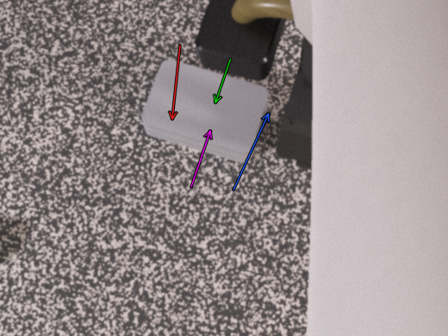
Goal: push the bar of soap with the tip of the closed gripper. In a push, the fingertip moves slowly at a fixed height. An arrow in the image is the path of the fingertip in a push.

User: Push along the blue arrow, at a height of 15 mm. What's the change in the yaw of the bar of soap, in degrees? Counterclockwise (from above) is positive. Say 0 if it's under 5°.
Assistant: 41
